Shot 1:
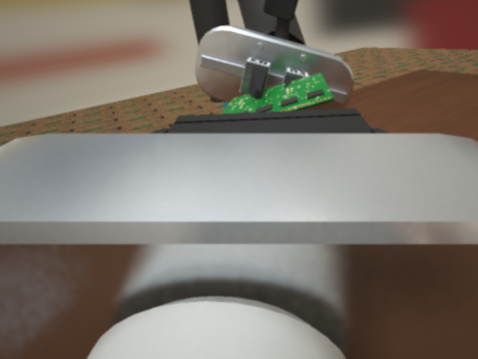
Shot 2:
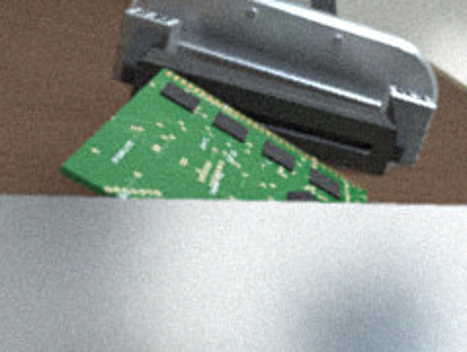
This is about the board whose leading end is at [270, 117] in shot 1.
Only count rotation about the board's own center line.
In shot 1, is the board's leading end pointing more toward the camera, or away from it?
Toward

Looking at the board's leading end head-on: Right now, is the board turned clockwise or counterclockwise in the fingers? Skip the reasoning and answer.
Counterclockwise

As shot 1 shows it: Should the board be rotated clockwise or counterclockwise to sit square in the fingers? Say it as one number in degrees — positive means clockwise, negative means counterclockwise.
31
